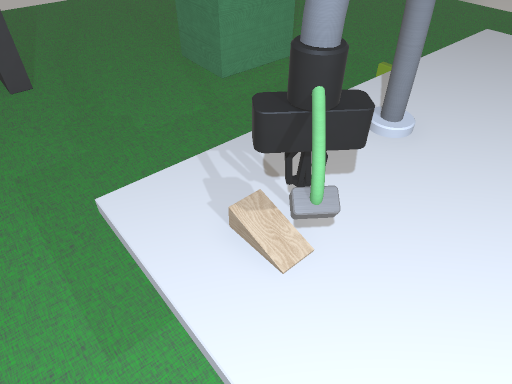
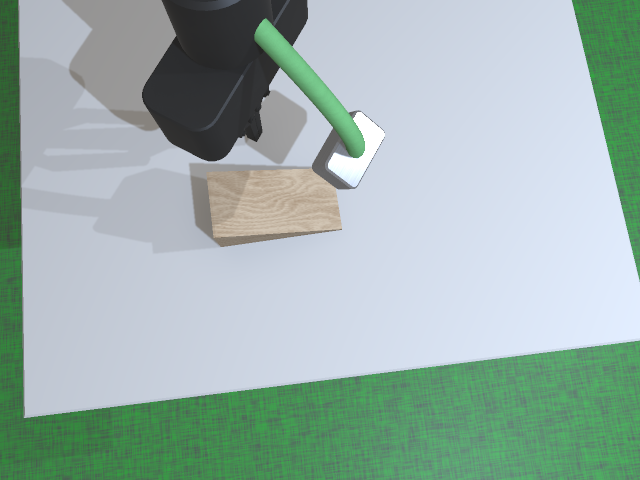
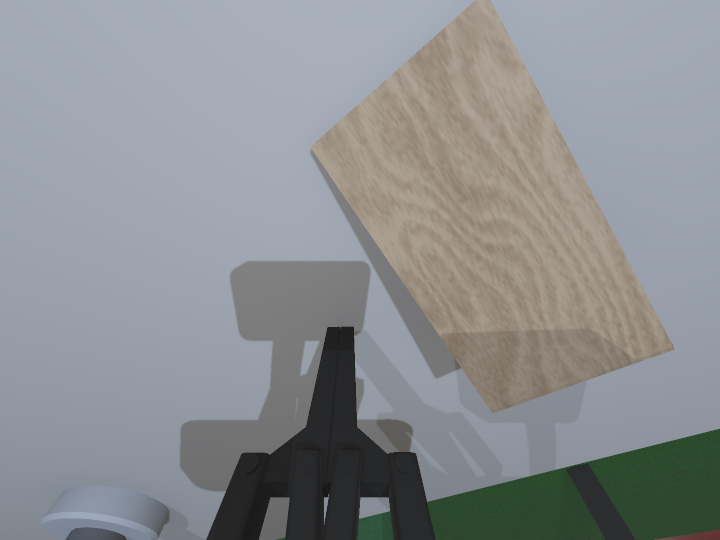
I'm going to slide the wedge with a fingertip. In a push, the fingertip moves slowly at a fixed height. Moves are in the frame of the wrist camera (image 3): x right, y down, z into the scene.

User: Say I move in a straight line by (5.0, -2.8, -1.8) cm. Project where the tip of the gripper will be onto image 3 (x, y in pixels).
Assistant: (469, 272)

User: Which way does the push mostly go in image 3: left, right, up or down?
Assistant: right

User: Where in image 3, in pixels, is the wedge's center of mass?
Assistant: (498, 268)

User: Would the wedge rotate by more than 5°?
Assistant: No.
